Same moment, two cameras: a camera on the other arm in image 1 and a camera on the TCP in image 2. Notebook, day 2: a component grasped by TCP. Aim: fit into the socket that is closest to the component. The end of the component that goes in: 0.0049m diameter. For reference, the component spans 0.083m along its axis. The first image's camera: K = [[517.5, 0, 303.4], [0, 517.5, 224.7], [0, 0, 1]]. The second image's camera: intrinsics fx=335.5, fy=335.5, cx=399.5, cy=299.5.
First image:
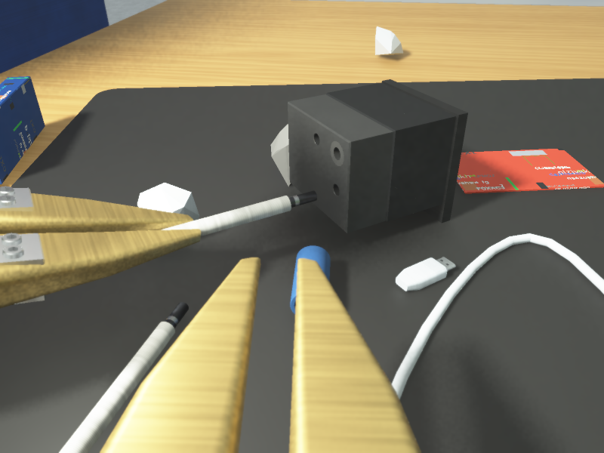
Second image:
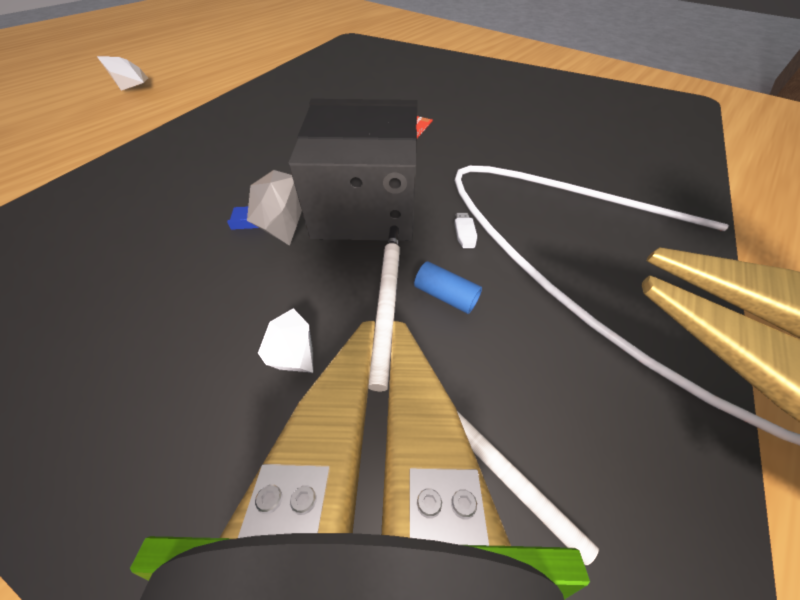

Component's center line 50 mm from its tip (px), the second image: (385, 311)
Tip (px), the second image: (394, 228)
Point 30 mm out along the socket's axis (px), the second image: (393, 255)
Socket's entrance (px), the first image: (336, 190)
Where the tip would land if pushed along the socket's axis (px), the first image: (336, 189)
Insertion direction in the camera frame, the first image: [0.88, -0.27, 0.40]
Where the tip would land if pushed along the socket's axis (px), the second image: (395, 214)
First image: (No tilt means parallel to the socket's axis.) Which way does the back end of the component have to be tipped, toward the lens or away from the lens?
Toward the lens
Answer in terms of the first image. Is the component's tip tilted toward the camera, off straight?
Yes.
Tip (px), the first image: (314, 195)
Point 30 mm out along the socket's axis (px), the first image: (278, 206)
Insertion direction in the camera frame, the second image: [0.02, -0.80, 0.60]
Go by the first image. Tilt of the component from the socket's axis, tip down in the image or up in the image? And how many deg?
0 degrees
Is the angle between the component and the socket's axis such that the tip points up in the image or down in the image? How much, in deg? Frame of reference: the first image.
0 degrees
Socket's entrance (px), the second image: (395, 214)
